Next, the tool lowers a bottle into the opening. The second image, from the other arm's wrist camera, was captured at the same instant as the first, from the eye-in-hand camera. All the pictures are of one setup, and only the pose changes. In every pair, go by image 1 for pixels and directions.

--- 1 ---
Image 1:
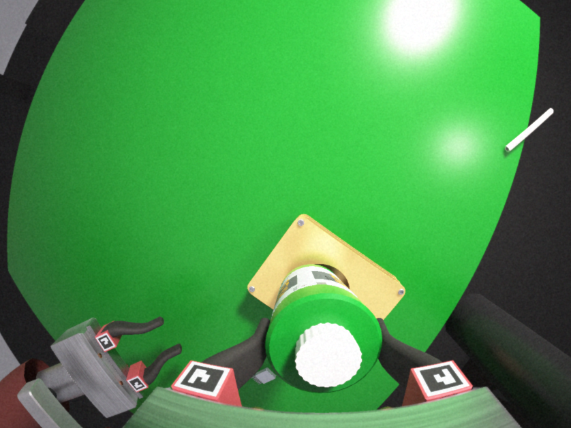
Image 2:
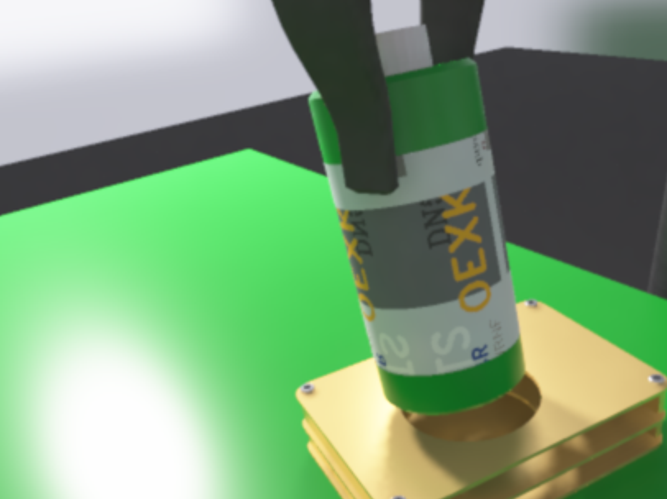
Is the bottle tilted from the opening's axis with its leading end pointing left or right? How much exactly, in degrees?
left, 5 degrees
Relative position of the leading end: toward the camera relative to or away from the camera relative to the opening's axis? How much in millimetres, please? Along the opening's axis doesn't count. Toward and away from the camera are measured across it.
toward, 2.3 mm
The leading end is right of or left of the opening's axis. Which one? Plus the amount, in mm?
left, 7.5 mm
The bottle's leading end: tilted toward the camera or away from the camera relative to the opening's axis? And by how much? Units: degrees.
away, 10 degrees

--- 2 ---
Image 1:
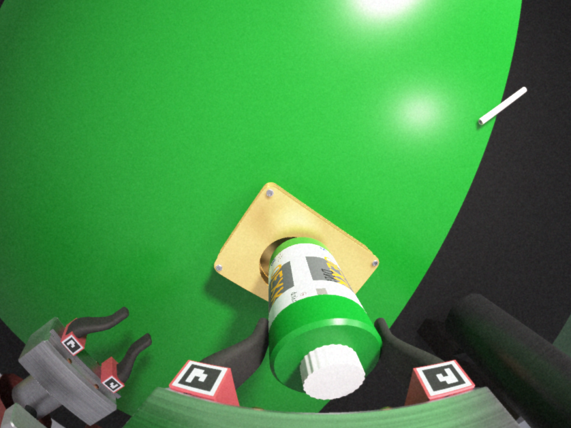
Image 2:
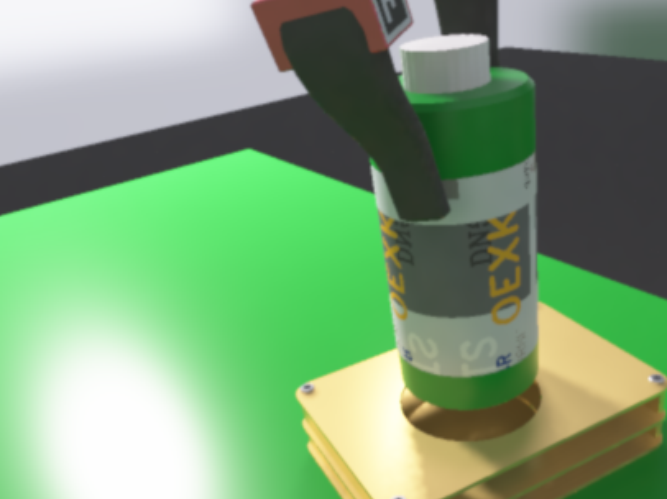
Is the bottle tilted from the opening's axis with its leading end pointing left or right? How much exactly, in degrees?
0 degrees
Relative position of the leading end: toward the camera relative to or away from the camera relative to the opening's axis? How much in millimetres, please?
toward, 1.3 mm
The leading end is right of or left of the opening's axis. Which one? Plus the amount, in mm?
right, 8.4 mm
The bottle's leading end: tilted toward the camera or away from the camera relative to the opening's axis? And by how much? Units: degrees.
away, 1 degree

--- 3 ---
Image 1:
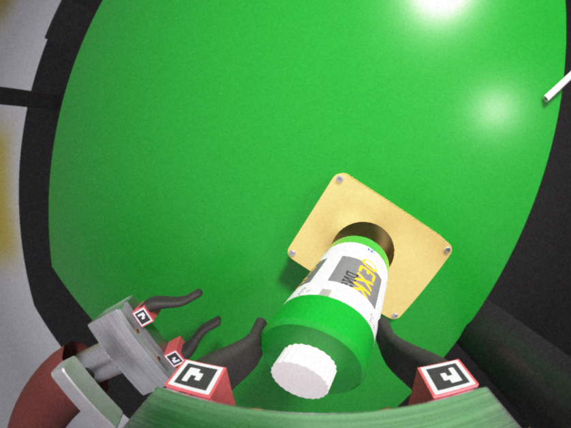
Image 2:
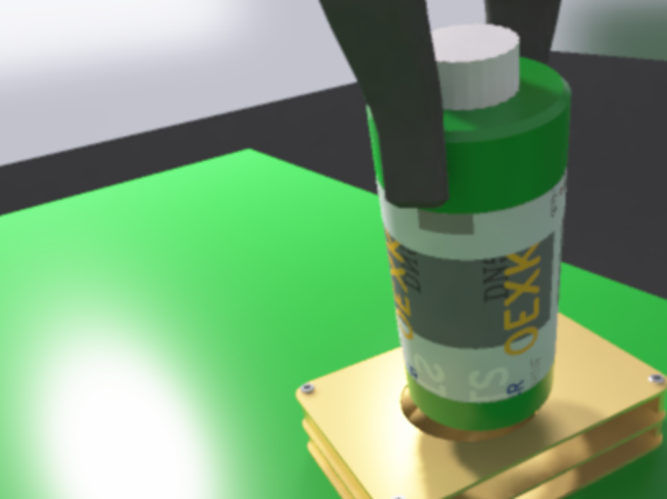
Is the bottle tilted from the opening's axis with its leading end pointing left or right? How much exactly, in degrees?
right, 9 degrees
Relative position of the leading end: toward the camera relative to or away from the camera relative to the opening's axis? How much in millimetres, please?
away, 6.9 mm
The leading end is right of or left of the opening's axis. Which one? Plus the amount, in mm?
left, 4.6 mm
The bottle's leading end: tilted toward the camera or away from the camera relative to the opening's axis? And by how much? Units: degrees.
toward, 5 degrees

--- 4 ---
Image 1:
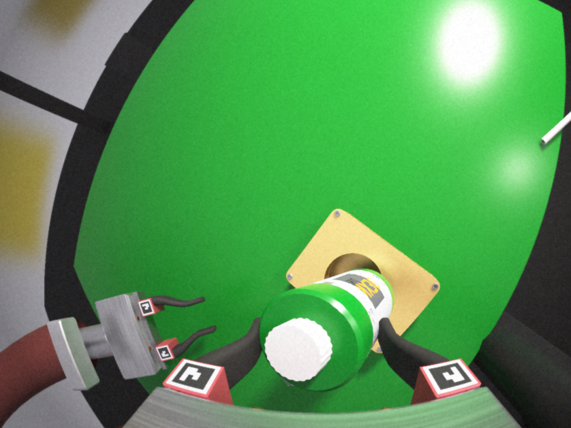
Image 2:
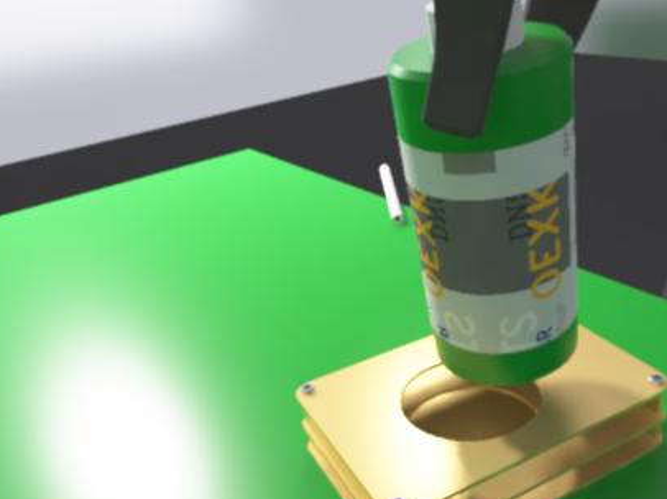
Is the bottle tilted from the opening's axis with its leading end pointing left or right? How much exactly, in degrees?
right, 6 degrees
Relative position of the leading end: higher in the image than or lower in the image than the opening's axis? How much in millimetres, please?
lower, 11.6 mm
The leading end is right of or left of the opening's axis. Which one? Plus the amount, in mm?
right, 12.5 mm
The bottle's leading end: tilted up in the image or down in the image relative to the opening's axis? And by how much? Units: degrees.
down, 1 degree

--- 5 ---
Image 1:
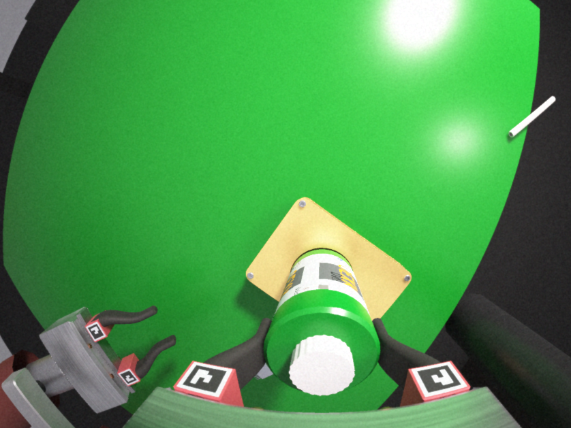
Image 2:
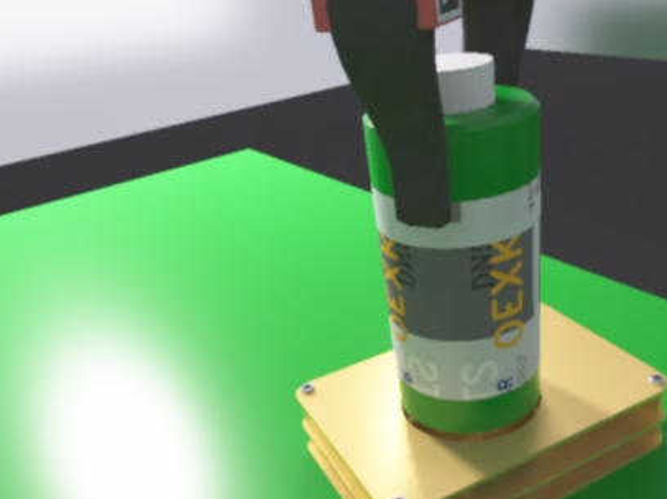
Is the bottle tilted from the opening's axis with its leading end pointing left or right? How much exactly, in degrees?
0 degrees
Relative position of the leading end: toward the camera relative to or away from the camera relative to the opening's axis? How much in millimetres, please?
0.0 mm
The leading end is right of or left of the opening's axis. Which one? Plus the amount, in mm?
right, 0.1 mm
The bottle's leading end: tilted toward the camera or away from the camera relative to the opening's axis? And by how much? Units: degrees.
0 degrees
